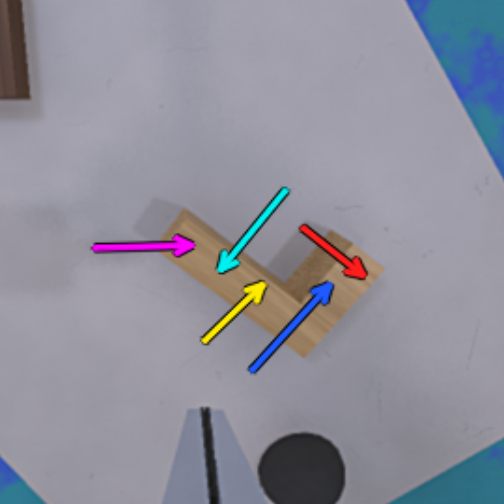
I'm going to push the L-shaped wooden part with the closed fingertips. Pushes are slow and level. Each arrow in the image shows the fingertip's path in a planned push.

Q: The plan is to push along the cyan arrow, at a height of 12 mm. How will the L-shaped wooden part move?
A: It slides, and turns counterclockwise by about 30° (seen from above).
